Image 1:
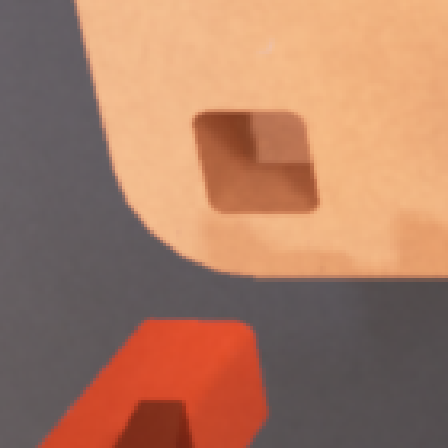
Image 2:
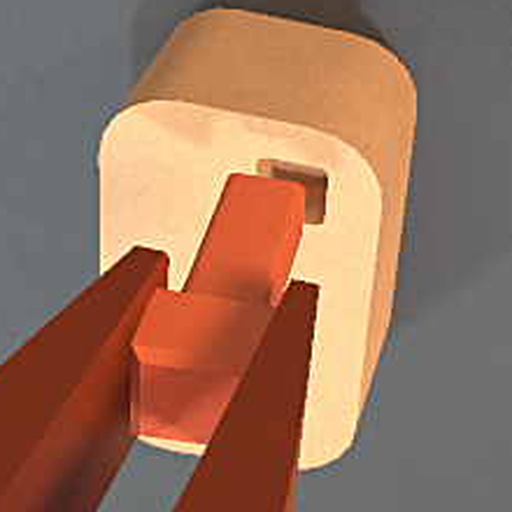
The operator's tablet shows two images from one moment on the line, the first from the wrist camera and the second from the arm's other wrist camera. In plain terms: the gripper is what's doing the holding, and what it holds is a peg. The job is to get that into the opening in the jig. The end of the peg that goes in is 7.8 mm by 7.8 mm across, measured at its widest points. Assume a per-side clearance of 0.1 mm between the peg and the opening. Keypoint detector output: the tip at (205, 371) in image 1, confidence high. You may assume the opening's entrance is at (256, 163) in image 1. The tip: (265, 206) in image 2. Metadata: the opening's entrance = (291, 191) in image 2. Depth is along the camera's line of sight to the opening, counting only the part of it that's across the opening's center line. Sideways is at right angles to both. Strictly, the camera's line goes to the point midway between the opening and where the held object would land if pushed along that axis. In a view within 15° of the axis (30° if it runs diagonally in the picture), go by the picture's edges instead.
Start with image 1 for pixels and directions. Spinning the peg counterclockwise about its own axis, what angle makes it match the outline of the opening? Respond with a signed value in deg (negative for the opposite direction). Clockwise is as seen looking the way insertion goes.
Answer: 1
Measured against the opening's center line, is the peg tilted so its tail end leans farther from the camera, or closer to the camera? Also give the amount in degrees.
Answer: 0 deg
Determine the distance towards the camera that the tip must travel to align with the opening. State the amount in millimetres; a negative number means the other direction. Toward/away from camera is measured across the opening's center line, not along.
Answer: 6.8
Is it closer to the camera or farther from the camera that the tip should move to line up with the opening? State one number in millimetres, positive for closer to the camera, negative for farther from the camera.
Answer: 6.8
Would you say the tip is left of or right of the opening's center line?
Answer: right
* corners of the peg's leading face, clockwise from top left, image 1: (138, 316), (253, 321), (270, 424), (158, 419)
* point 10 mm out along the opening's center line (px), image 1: (213, 229)
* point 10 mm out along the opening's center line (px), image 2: (268, 241)
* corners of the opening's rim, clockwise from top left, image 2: (256, 155), (329, 169), (324, 227), (253, 213)
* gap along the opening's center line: 14.9 mm
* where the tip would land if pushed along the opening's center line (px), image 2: (300, 133)
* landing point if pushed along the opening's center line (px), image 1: (268, 264)
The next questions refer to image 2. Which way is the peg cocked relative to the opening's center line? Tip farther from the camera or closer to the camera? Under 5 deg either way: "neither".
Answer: neither
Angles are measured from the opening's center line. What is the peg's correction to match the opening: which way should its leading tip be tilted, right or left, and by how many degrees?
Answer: Right, 3 degrees
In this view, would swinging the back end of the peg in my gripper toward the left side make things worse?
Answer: No
